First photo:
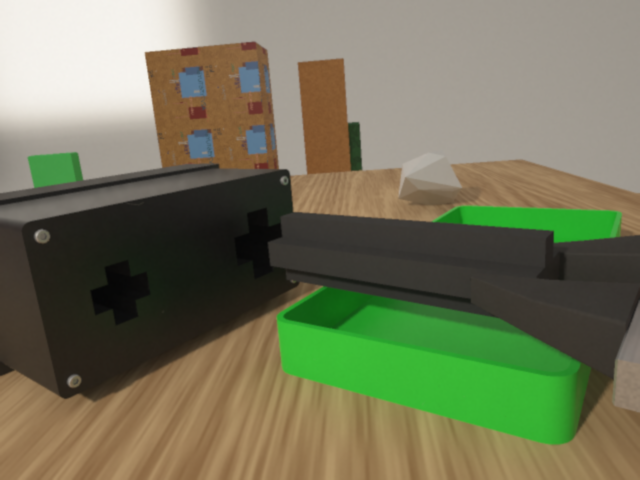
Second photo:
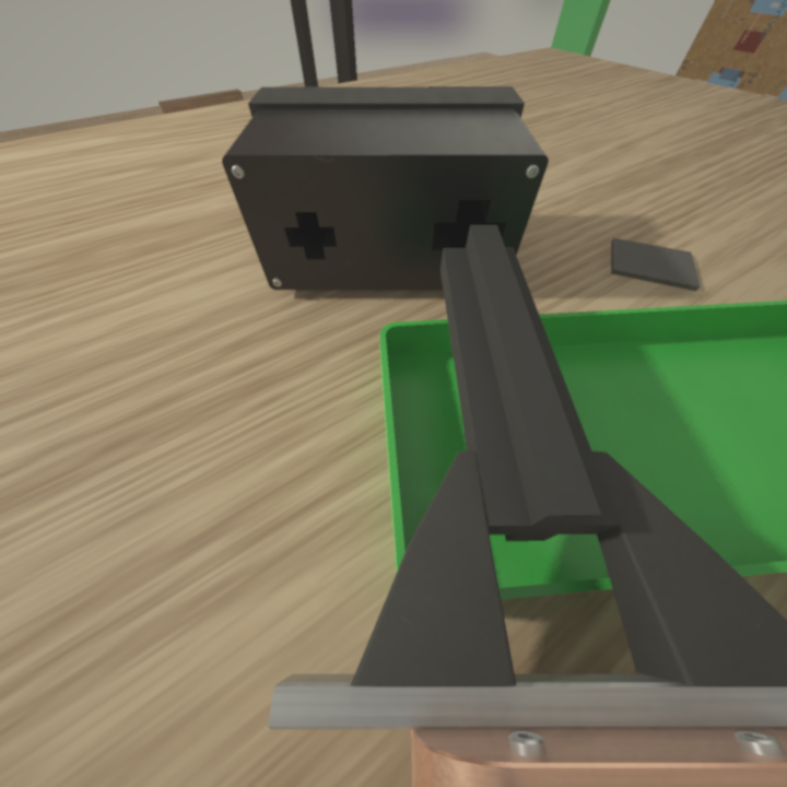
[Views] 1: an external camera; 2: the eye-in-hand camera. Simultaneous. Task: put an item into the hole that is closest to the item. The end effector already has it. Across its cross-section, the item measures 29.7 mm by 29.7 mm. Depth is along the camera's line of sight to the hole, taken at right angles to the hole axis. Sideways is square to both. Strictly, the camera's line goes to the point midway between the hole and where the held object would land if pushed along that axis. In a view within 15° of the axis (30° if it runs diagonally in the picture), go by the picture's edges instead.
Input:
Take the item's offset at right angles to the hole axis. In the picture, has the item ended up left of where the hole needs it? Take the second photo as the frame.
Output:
No
